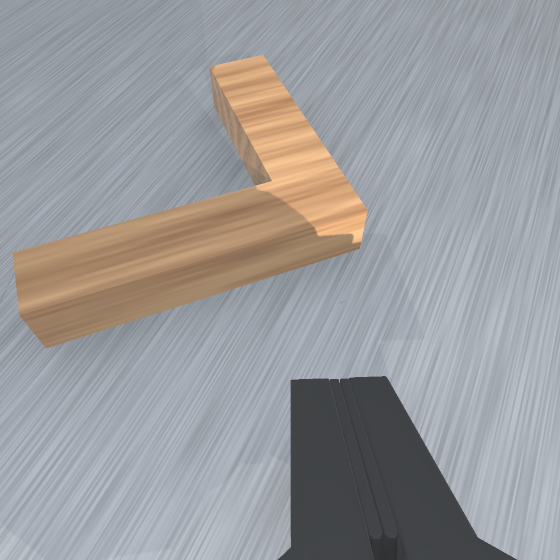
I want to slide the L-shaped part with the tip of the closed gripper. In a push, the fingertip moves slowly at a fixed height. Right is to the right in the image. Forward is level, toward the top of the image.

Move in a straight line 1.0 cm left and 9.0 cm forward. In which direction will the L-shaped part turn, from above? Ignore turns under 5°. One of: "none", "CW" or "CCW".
CCW
